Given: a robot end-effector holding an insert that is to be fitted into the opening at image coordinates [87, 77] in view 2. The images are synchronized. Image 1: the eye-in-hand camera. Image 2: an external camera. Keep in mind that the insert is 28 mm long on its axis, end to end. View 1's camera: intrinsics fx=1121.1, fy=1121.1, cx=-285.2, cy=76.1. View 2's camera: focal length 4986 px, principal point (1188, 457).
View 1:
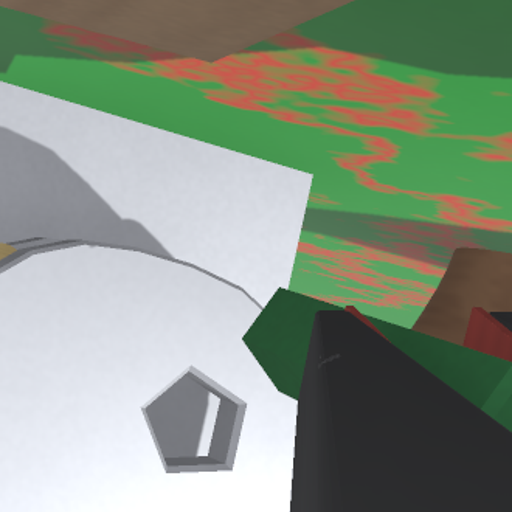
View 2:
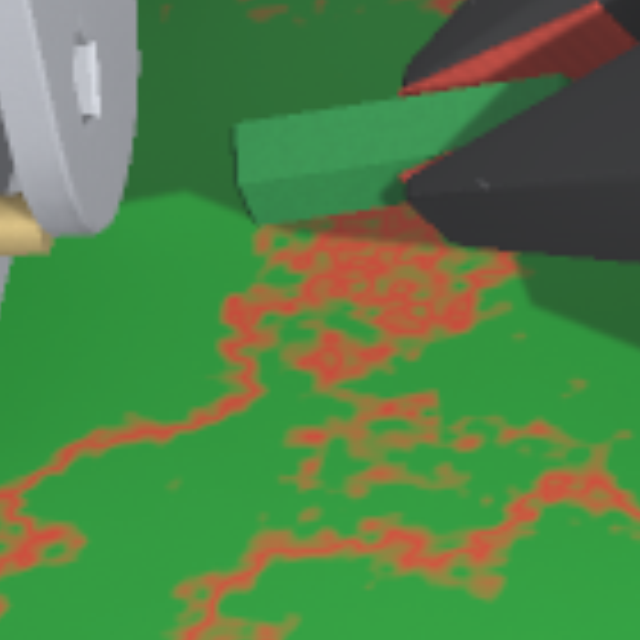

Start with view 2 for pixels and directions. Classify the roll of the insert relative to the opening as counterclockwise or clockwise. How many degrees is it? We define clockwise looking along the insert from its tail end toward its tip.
counterclockwise, 16°
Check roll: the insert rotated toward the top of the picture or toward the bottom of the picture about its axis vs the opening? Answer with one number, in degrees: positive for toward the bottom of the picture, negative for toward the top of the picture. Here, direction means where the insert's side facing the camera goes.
16
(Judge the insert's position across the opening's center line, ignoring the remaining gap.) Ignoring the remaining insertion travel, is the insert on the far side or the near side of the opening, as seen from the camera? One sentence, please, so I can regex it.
It is on the far side.
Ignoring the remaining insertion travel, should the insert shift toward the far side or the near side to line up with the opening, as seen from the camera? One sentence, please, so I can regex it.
It should shift toward the near side.
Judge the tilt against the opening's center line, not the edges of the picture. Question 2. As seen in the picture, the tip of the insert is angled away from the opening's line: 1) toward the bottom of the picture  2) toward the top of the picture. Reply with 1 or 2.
1
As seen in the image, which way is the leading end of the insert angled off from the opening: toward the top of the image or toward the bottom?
bottom
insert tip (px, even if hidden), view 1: (292, 337)
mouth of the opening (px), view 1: (195, 423)
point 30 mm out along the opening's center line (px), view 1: (411, 507)
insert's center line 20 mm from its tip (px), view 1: (453, 402)
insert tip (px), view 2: (243, 171)
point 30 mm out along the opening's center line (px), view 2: (460, 54)
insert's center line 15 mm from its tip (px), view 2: (423, 144)
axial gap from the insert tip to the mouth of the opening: 0.0111 m
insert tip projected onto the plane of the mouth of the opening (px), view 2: (106, 180)
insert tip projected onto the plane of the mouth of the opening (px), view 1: (225, 325)
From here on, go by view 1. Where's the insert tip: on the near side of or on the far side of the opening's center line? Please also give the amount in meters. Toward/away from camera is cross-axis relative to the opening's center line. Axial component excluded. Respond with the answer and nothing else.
far side, 0.0008 m
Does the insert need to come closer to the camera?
Yes.
